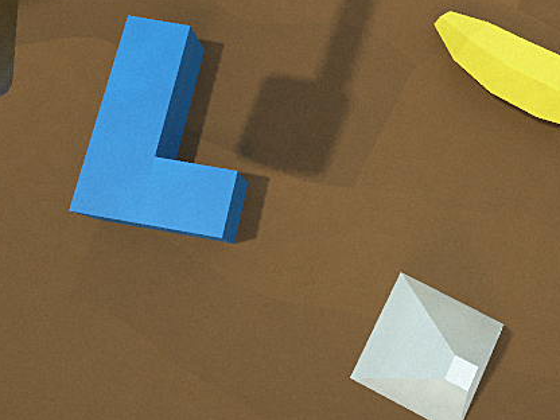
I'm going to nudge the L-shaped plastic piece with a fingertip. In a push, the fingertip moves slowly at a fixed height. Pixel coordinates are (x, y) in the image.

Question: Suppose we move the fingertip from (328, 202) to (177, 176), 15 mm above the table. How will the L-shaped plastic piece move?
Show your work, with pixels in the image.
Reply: In the image, it goes mostly left.
The center of mass is at (157, 145). Projected to the push's height, it's at (153, 142).
The push's line passes below the center of mass.
Pushing left, below the center of mass, turns it clockwise.
Answer: It slides, and turns clockwise by about 10° (seen from above).
